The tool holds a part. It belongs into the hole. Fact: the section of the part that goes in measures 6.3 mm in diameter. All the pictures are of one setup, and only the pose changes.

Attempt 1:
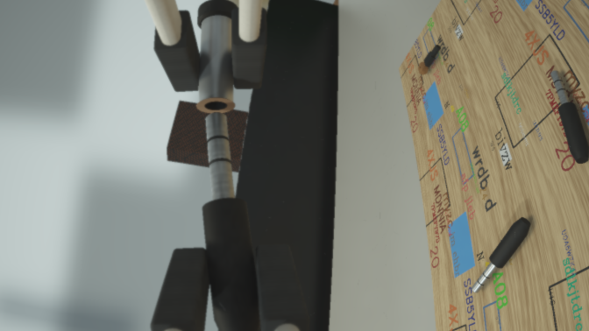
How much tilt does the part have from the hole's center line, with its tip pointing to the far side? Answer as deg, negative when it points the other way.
12
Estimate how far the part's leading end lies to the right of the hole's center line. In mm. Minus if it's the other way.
0.0
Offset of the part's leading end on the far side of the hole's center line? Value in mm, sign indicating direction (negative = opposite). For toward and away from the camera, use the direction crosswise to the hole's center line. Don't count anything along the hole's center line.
0.0
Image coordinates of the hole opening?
(215,105)
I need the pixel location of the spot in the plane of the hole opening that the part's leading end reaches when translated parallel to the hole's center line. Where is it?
(215,105)
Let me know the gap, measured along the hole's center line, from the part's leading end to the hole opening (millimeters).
3.5 mm

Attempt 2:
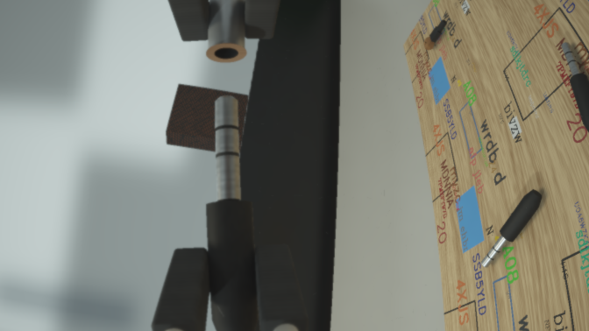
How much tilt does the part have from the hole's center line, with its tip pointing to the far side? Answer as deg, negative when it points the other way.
0
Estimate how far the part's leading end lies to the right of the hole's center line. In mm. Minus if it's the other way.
0.1
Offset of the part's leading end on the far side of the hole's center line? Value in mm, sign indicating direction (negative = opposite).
-0.1
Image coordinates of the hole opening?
(226,53)
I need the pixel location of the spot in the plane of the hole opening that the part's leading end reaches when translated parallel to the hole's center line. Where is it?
(226,53)
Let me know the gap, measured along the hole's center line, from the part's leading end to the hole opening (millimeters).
14.8 mm

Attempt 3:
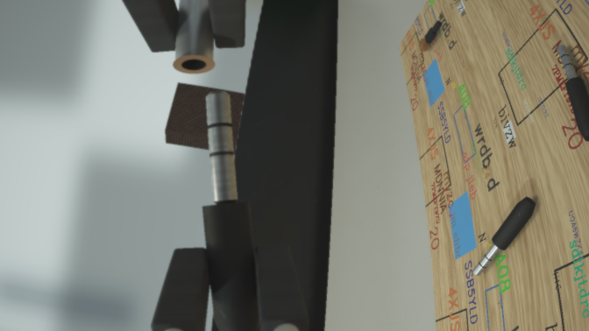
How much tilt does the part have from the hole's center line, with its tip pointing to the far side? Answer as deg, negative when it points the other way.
-6
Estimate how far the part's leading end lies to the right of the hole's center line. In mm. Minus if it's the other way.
6.7
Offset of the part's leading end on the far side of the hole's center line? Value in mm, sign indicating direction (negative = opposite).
-3.1
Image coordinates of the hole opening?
(193,64)
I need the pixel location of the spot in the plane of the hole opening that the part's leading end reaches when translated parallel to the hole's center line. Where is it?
(218,59)
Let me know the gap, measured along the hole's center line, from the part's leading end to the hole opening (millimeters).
10.3 mm

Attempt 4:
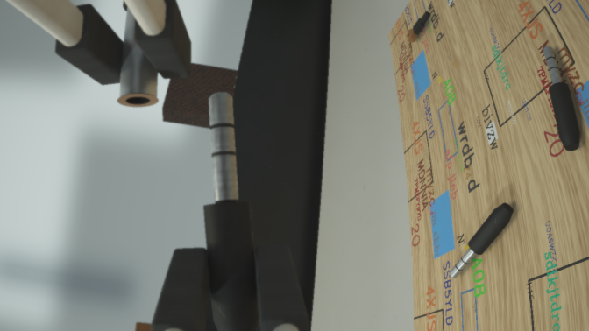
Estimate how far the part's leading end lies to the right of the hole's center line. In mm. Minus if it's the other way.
23.0
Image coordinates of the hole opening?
(137,100)
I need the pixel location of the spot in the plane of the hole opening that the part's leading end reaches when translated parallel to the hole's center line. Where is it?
(220,92)
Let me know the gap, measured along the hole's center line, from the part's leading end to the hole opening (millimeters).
0.8 mm
